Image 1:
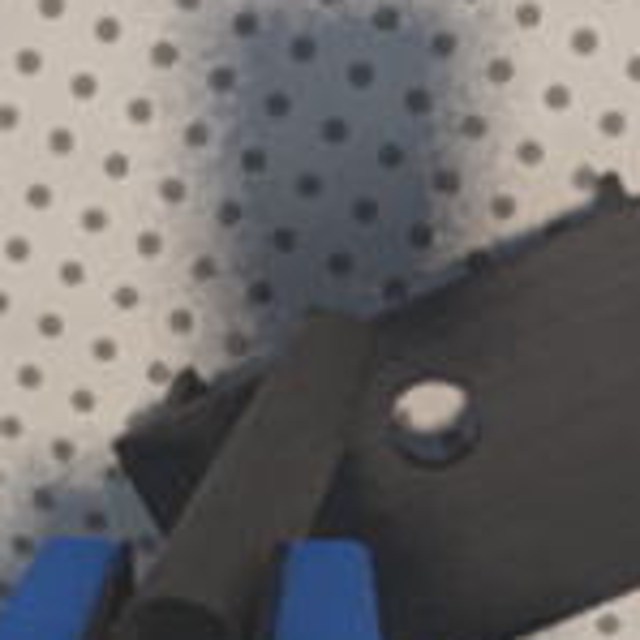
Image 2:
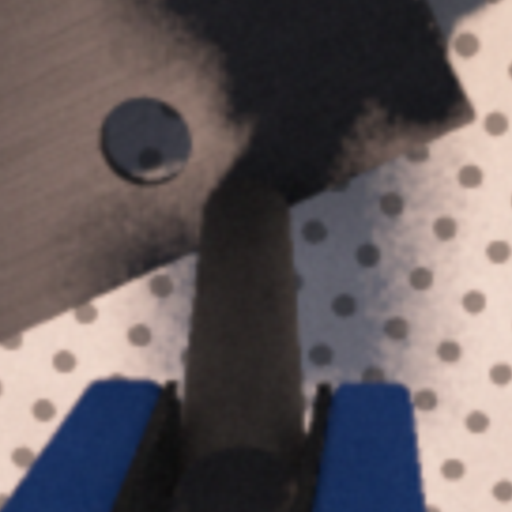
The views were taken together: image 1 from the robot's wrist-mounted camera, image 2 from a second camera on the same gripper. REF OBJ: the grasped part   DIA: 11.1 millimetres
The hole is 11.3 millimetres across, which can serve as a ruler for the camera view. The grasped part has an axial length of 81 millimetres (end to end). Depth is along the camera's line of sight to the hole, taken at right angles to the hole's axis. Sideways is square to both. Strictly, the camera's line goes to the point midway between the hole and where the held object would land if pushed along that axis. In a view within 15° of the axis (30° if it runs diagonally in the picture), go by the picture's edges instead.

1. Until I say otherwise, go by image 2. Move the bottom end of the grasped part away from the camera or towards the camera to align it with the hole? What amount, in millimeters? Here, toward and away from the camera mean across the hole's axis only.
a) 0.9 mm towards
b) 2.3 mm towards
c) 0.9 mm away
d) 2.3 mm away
b
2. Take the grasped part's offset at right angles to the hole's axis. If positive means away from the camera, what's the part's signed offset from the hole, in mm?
+2.3 mm
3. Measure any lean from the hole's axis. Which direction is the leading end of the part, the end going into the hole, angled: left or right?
left
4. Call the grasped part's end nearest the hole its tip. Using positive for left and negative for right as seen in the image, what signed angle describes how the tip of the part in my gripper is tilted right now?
5.7°
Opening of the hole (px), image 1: [434, 427]
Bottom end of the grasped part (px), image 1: [335, 353]
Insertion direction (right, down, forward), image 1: [0.00, -0.33, 0.95]
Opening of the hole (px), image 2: [145, 142]
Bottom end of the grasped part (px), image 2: [246, 220]
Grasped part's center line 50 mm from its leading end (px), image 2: [243, 368]
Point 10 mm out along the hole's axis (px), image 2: [130, 162]
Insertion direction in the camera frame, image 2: [0.00, -0.29, 0.96]
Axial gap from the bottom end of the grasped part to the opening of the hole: 0.8 mm
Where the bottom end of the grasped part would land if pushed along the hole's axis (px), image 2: [247, 219]
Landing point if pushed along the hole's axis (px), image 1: [335, 351]
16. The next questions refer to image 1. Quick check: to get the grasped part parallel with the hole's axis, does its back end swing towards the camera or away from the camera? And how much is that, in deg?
0.0 degrees
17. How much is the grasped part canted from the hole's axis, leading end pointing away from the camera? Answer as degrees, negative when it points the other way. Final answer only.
0.0
